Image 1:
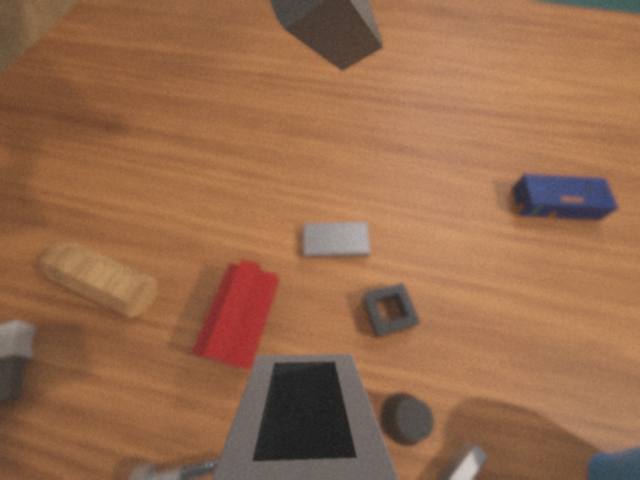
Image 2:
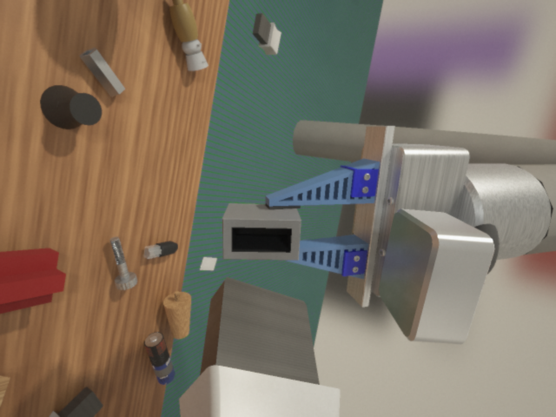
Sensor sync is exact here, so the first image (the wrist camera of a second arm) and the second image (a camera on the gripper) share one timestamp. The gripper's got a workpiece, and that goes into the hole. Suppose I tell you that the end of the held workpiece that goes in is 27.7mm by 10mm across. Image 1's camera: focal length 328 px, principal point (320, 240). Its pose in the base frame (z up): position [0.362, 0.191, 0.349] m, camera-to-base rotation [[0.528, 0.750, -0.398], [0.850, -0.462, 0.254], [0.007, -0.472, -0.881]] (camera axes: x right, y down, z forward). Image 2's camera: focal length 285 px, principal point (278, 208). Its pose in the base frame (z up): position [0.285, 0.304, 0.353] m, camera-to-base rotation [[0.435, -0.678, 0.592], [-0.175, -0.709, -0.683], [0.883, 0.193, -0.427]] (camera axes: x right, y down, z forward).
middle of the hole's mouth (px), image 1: (304, 397)
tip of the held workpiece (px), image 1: (342, 40)
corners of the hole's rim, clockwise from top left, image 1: (274, 362), (335, 361), (357, 458), (251, 461)
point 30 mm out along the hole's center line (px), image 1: (304, 230)
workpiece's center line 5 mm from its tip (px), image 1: (332, 11)
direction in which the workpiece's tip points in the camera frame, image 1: [0.36, 0.93, 0.09]
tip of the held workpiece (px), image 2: (259, 298)
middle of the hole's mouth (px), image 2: (261, 240)
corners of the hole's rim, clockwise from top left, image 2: (231, 227), (292, 228), (290, 252), (231, 251)
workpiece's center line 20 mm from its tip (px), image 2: (260, 365)
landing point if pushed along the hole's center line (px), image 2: (261, 228)
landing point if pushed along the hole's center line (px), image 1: (341, 396)
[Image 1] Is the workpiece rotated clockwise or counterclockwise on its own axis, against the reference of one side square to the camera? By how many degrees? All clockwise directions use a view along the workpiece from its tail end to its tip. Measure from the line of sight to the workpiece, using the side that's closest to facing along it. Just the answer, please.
clockwise, 10.8°
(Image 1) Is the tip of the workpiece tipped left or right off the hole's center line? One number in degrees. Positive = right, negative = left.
20.9
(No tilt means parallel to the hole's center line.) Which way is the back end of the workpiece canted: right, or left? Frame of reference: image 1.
It's canted left.
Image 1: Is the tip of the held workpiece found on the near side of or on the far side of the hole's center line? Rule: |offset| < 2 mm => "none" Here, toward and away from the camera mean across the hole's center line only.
none
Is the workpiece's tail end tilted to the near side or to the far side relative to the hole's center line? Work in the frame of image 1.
near side
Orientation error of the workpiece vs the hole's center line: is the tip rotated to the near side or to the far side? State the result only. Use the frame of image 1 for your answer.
far side
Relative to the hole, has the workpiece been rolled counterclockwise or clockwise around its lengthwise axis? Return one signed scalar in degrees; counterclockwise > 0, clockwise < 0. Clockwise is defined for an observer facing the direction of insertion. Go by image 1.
-27.3
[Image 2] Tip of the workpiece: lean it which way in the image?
Right
